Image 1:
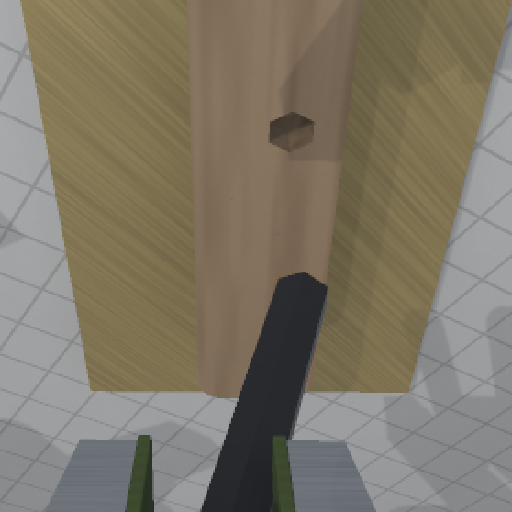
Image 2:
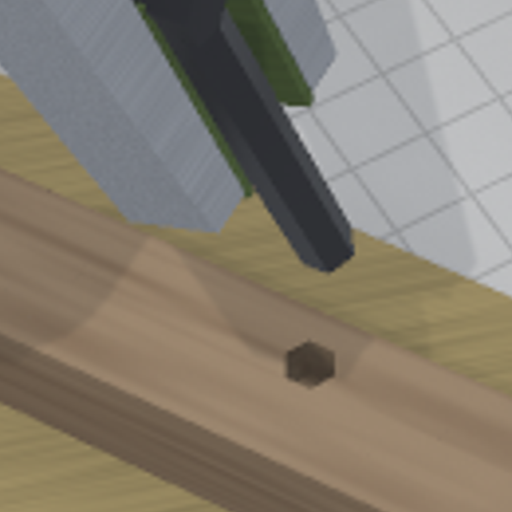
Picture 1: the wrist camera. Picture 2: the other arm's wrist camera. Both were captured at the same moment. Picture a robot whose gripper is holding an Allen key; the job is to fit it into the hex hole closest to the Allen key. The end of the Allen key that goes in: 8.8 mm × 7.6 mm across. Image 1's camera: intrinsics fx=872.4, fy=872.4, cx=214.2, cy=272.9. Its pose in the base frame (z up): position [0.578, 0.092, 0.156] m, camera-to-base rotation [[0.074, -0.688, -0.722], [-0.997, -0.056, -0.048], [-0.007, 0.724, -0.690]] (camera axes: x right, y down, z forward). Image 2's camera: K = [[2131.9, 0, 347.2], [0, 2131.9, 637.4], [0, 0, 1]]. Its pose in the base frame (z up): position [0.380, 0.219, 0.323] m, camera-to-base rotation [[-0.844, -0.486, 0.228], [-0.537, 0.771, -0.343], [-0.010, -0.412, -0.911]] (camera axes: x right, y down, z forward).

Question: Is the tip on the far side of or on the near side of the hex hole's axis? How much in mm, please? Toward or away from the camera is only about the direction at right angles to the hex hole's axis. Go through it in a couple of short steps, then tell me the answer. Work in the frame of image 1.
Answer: Image 1: tip at [302, 291], hex hole at [291, 132]
Image 2: tip at [328, 248], hex hole at [309, 364]
Let g be the gap along the axis, d the offset away from image 1's camera, and s the offset to the right in image 1
s ≈ -0.4 mm
In image 1 it looks 24.3 mm out along the axis: 0.61 g + 0.79 d = 24.3
In image 2 it looks 16.6 mm out along the axis: 0.52 g - 0.34 d + 0.78 s = 16.6
Solving: g = 35.0 mm, d = 3.8 mm
Final answer: far side, 3.8 mm
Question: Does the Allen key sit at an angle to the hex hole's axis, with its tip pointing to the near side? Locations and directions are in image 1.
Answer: no
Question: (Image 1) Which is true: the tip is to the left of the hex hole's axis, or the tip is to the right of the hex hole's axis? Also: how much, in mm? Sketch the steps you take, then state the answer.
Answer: Tip at [302, 291], hex hole at [291, 132]
Gap along the axis ≈ 34.8 mm
Pushed straight in, it lands at [290, 150]
Its miss has a component of 2.0 px left
Scale that way ≈ 5.58 px/mm
Offset = 2.0 / 5.58 = 0.4 mm
Final answer: left, 0.4 mm
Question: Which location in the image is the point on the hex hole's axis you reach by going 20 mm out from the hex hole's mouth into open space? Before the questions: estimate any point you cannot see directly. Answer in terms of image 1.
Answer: [298, 207]
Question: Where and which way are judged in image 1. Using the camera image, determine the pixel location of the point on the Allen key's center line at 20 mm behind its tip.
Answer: [276, 381]
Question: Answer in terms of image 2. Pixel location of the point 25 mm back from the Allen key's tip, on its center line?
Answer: [280, 169]
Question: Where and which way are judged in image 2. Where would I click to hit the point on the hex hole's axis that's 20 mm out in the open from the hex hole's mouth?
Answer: [306, 294]
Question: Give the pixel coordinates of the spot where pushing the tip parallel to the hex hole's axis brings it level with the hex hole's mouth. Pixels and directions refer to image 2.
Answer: [332, 374]
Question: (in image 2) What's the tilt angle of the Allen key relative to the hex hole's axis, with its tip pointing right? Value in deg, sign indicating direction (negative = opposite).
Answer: 14
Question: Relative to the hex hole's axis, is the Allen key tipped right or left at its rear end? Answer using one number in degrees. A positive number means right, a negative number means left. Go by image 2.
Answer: -14
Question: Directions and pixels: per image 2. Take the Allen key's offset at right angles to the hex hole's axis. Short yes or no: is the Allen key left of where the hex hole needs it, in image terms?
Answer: No
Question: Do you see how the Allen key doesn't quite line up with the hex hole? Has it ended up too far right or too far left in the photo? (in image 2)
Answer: It's ended up too far right.
